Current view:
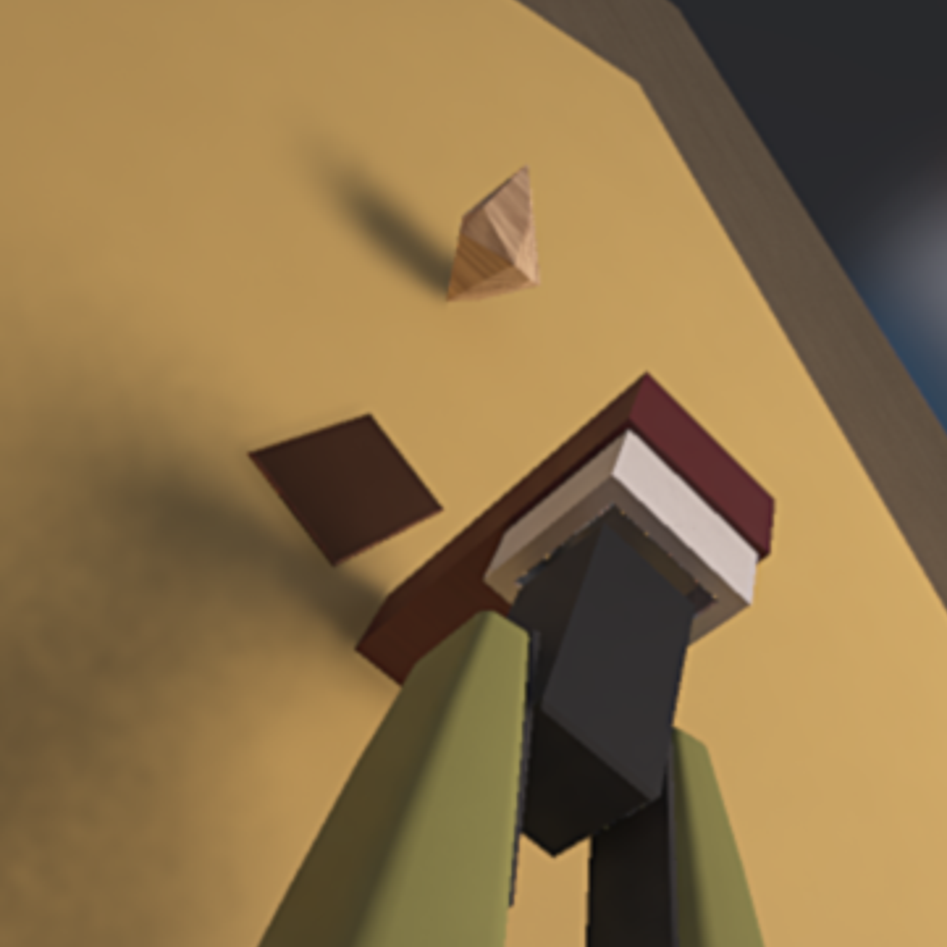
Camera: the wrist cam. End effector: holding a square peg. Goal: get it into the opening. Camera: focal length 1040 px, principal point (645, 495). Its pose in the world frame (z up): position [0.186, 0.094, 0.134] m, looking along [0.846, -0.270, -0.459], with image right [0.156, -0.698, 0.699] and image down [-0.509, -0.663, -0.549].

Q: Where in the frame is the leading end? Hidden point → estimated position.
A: (606, 594)

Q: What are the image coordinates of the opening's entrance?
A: (614, 592)

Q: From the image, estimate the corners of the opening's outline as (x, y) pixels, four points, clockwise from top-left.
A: (516, 582), (613, 505), (716, 601), (616, 670)

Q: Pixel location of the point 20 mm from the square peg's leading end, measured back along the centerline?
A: (577, 688)

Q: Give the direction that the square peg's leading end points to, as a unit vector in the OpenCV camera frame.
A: [0.15, -0.52, 0.84]

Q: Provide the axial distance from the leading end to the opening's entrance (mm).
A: 1.1

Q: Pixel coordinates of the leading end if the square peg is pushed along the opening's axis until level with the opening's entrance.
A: (608, 590)

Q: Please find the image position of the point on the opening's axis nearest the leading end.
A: (613, 596)

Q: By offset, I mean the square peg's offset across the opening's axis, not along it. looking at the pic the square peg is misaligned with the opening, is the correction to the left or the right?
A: to the right

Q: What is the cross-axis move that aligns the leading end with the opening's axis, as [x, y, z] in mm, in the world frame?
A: [0.0, -0.8, 0.5]

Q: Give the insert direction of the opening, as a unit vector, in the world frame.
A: [1.00, 0.00, 0.00]

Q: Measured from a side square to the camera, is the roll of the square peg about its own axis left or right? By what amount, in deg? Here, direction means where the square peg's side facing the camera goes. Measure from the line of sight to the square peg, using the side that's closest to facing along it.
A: 30° right

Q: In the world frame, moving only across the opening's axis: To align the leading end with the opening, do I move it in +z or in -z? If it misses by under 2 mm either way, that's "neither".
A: neither
